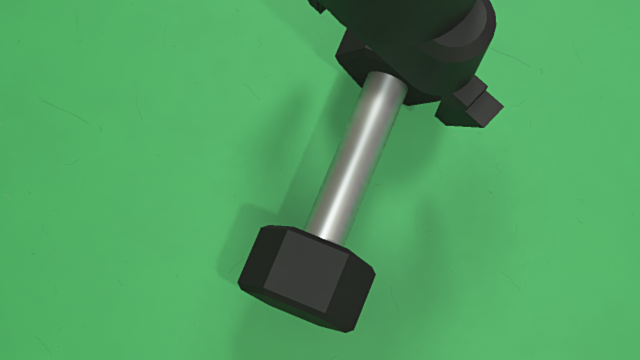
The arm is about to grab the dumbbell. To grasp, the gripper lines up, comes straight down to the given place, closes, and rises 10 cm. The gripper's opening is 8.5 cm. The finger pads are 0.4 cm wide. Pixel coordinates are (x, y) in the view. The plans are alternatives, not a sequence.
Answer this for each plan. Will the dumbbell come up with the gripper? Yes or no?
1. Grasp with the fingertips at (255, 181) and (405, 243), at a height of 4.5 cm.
No
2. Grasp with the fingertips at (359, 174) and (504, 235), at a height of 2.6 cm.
No
